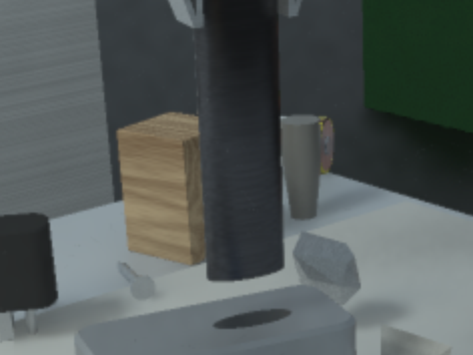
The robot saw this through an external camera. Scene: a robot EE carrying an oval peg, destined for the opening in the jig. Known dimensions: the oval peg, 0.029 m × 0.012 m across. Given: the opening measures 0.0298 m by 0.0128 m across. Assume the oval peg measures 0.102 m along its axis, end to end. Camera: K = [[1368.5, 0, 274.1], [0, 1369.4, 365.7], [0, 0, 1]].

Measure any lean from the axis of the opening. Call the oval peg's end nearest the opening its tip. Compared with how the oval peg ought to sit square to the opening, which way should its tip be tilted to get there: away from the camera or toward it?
Toward it
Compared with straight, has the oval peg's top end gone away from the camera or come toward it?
Toward
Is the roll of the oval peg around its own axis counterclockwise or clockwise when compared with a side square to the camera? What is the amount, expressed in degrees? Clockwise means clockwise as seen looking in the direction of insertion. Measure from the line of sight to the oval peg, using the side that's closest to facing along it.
20° counterclockwise
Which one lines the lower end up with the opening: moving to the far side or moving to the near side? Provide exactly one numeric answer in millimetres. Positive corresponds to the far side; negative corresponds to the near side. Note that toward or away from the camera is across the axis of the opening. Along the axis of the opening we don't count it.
-5
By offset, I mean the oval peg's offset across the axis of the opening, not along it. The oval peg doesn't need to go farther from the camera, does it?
No, it doesn't.
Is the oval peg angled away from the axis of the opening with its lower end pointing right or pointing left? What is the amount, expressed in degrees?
1° left
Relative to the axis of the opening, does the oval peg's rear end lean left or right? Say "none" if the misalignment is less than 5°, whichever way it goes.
none
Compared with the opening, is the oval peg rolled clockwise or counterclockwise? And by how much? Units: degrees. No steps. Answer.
0°
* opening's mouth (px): x=252, y=318
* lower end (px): x=246, y=272
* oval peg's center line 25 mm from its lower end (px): x=243, y=205
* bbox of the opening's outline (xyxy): [212, 309, 292, 328]
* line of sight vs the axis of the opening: 67°
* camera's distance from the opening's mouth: 48.4 cm
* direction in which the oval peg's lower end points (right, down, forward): [0.03, 0.89, 0.46]
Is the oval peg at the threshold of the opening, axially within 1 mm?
no
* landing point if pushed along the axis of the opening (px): x=248, y=313
